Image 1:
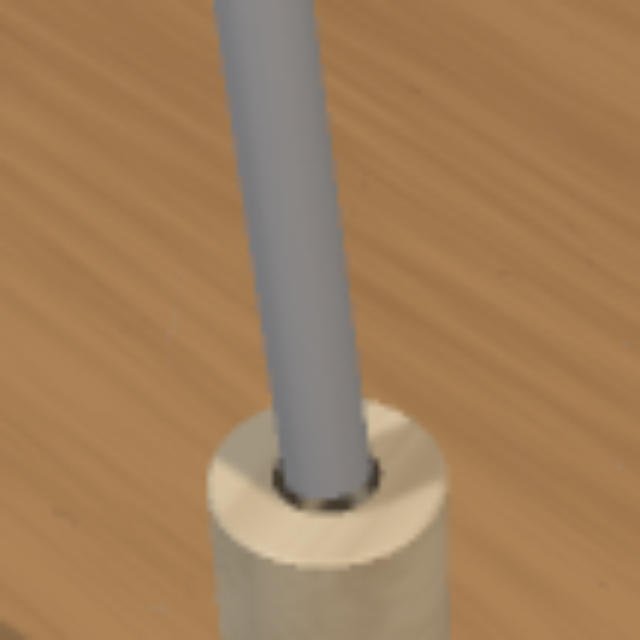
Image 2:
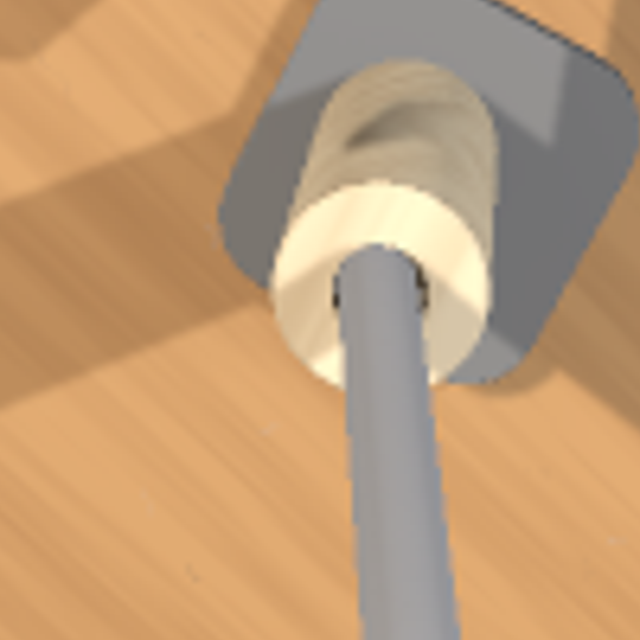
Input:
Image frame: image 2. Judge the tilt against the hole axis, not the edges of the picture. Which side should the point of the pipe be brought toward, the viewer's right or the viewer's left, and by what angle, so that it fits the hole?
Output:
The viewer's right, 4.5°

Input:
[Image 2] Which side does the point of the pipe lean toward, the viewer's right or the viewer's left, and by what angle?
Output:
The viewer's left, 4.5°

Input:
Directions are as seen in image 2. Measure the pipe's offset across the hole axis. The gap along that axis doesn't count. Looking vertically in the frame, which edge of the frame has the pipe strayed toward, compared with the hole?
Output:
The top edge

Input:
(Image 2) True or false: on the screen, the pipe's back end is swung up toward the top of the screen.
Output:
False

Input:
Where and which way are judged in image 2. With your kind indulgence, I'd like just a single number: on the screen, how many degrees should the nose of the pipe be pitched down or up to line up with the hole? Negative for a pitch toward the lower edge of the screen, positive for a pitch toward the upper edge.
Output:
-8.3°

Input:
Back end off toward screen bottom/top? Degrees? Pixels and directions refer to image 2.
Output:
Toward screen bottom, 8.3°
